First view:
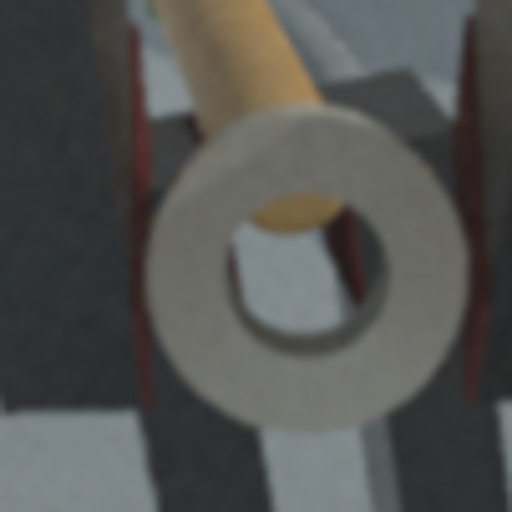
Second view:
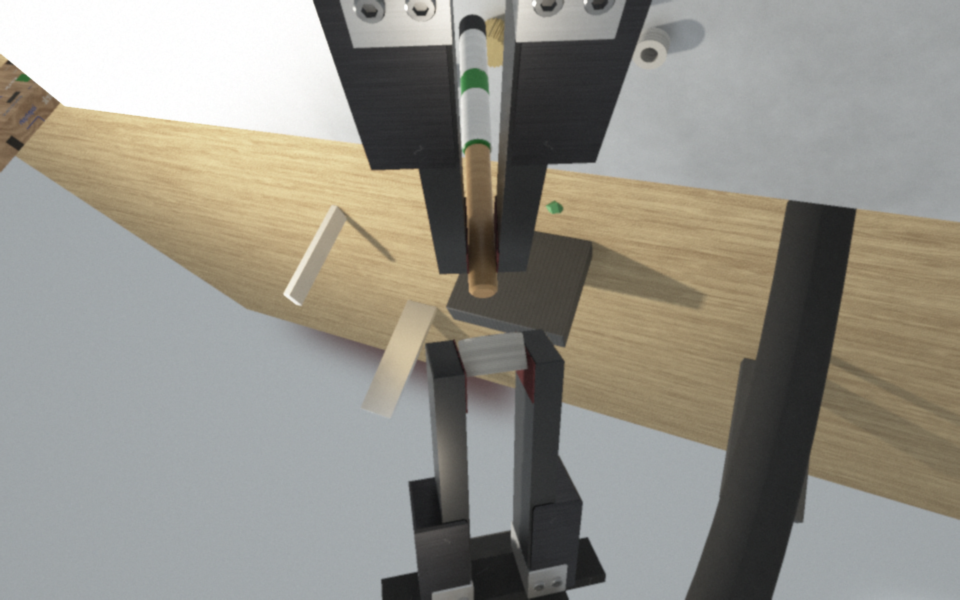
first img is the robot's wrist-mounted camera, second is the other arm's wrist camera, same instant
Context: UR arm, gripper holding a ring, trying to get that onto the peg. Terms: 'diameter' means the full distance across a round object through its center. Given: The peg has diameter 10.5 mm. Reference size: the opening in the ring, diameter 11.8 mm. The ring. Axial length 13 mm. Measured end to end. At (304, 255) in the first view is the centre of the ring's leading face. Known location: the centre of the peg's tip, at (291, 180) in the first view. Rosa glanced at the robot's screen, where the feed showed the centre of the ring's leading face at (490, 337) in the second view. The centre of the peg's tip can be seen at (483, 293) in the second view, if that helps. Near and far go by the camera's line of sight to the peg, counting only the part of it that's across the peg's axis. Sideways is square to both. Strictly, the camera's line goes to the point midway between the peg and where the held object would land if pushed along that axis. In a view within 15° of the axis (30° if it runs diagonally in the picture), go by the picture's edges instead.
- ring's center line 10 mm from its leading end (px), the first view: (306, 272)
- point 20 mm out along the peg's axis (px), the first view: (333, 267)
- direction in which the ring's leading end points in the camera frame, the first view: [-0.02, -0.23, 0.97]
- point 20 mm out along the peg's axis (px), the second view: (485, 345)
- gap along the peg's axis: 16.8 mm
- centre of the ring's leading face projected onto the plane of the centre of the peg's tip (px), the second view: (488, 293)
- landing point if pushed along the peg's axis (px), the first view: (271, 183)
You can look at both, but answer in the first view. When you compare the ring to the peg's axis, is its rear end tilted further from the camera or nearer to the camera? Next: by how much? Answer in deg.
nearer, 16°
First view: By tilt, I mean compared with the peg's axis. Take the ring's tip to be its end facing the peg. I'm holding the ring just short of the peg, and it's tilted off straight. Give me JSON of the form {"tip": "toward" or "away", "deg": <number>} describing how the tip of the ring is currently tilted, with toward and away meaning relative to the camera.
{"tip": "away", "deg": 16}
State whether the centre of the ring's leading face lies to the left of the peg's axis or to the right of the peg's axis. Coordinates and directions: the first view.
left
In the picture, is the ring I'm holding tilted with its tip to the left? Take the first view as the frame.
No
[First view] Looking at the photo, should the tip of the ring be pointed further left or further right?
It should be pointed further left.
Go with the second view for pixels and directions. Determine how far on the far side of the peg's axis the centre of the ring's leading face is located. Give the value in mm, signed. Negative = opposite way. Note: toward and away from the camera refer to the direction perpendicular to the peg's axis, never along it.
0.1
